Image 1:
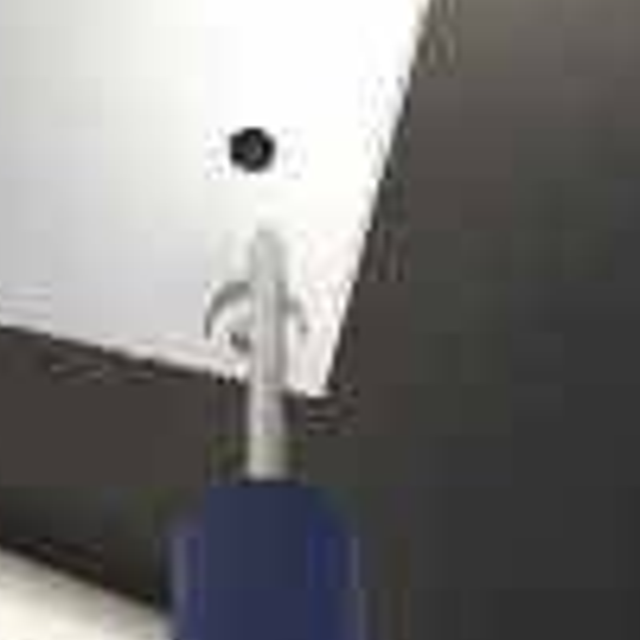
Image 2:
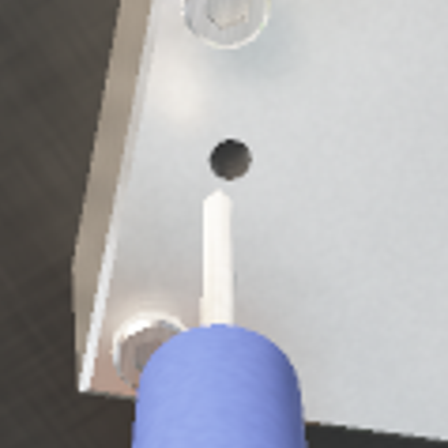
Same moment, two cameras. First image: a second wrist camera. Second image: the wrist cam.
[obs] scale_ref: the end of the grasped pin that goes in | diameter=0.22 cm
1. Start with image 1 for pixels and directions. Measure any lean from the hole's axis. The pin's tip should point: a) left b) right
b
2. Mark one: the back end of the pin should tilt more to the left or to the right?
left
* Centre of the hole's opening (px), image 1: (252, 150)
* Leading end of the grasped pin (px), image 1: (267, 221)
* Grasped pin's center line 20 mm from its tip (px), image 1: (267, 394)
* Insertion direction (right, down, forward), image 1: [0.10, -0.46, 0.88]
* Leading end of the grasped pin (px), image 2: (218, 192)
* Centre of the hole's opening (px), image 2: (230, 159)
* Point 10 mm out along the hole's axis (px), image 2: (244, 200)
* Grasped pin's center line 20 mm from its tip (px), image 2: (218, 295)
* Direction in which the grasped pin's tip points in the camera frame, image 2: [-0.01, -0.44, 0.90]
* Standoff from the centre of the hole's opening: 8.8 mm
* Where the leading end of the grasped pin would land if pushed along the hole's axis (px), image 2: (207, 157)
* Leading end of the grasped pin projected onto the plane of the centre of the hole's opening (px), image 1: (281, 155)
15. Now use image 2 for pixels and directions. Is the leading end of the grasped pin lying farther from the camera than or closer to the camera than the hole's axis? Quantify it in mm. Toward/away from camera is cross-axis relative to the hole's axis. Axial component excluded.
0.8 mm closer
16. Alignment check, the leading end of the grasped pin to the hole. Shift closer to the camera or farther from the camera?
Farther
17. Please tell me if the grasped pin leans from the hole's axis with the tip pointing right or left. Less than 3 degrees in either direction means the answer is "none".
Right
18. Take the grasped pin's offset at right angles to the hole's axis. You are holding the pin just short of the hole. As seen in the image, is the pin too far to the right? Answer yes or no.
No
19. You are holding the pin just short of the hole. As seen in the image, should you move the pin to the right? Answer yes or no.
Yes
